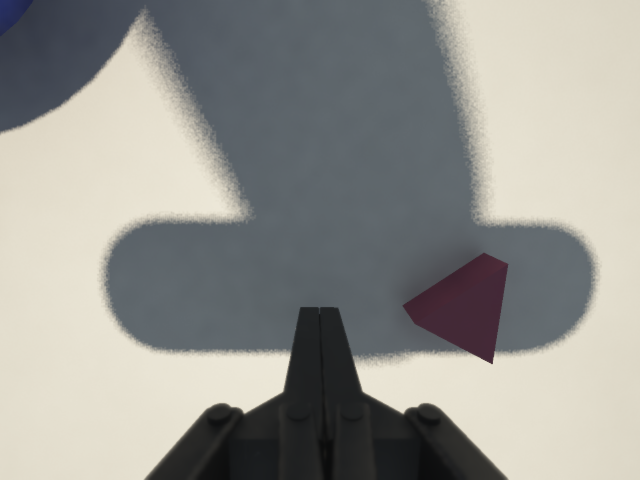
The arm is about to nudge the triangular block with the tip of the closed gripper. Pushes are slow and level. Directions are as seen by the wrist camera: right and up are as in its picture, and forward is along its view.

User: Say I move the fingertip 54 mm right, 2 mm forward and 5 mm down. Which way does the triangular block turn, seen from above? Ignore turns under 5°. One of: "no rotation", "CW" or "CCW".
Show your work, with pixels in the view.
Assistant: The push goes from (318, 331) to (461, 344).
In the view, it goes mostly right.
The center of mass is at (461, 309). Projected to the push's height, it's at (466, 313).
The push's line passes below the center of mass.
Pushing right, below the center of mass, turns it counterclockwise.
Answer: CCW

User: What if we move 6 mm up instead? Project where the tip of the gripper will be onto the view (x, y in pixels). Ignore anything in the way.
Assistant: (318, 316)
